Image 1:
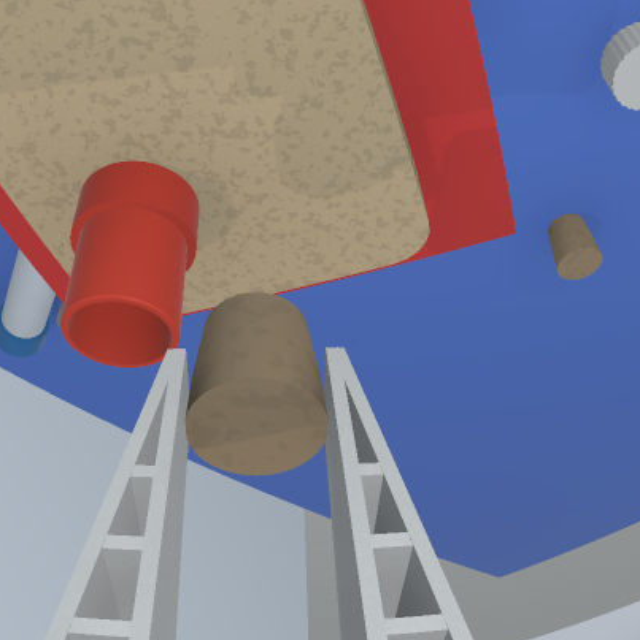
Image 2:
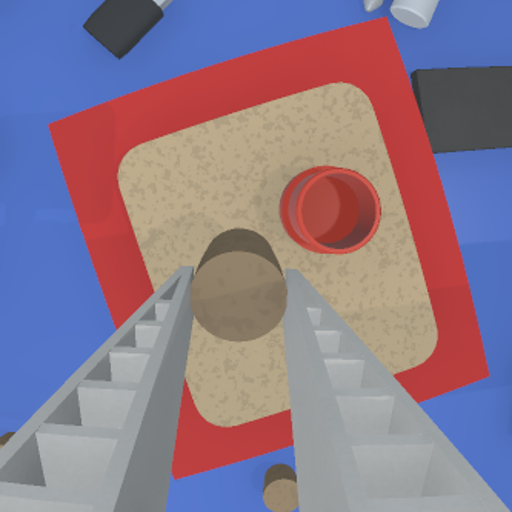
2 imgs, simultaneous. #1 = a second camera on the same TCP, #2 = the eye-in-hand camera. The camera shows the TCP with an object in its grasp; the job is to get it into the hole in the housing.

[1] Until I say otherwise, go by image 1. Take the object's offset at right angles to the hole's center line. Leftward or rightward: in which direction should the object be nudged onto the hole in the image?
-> Leftward
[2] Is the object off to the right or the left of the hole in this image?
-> The right
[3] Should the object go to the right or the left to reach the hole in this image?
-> The left
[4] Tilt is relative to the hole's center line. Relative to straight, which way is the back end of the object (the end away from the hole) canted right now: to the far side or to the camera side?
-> Camera side
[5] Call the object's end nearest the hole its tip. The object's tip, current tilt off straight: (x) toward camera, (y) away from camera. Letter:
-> y
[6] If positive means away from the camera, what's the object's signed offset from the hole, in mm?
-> -16.8 mm
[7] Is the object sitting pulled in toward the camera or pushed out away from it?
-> Pulled in toward the camera, 16.8 mm.
